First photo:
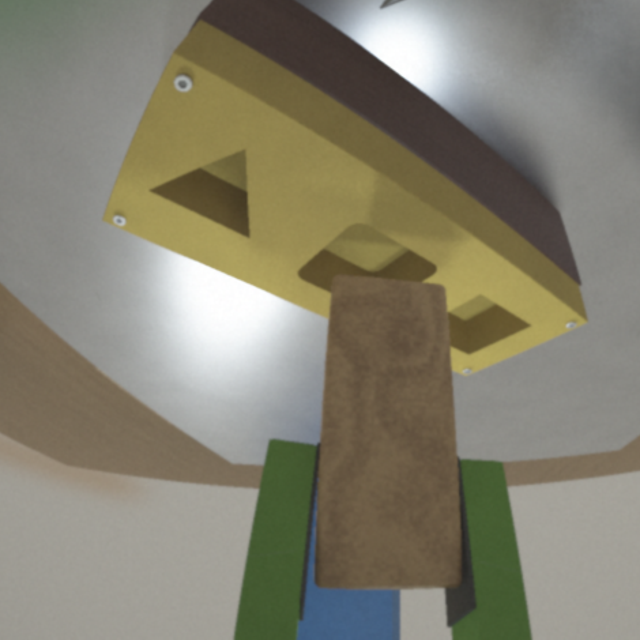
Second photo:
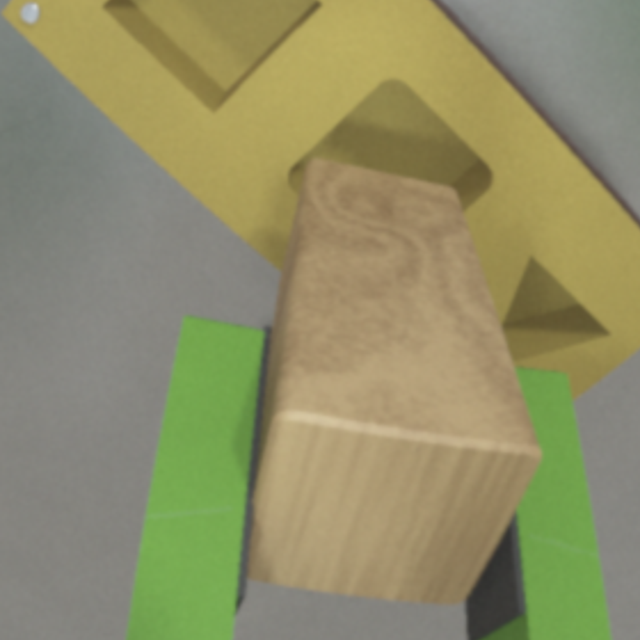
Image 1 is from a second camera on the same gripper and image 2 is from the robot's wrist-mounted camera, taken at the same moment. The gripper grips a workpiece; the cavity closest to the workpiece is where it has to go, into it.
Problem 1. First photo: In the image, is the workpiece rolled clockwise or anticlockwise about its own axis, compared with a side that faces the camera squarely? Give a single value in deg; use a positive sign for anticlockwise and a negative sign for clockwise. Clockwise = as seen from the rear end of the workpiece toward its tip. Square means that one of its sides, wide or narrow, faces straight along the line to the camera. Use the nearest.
-8
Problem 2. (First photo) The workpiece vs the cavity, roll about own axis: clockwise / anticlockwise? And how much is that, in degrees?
Anticlockwise, 32 degrees
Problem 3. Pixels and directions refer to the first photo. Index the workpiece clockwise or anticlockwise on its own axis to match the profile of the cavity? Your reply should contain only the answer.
Clockwise
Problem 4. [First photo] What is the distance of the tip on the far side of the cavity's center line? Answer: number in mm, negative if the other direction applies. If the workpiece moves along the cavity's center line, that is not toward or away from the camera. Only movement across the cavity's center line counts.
-6.2
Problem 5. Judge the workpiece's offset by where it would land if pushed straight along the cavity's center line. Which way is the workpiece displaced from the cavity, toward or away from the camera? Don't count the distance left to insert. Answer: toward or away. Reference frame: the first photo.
toward
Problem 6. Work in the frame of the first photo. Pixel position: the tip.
(382, 308)
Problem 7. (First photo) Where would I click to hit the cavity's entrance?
(366, 271)
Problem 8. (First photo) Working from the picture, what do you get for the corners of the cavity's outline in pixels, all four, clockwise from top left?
(292, 275), (357, 218), (442, 269), (373, 312)
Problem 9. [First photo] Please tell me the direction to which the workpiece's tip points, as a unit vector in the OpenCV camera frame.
[0.00, -0.85, 0.53]
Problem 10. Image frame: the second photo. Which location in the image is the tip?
(366, 239)
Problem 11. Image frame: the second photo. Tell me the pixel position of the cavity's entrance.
(391, 179)
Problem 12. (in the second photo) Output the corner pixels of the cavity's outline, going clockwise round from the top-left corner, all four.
(279, 178), (393, 70), (501, 178), (388, 276)
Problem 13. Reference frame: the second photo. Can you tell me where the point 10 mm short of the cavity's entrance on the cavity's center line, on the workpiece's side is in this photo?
(393, 198)
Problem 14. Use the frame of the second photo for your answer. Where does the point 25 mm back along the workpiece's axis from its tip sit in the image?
(369, 307)
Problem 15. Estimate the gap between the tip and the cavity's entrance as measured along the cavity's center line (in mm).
17.5 mm
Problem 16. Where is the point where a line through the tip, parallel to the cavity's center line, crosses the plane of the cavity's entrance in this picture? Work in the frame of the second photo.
(364, 203)
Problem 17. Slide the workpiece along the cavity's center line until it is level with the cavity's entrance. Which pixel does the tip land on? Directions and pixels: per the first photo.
(382, 259)
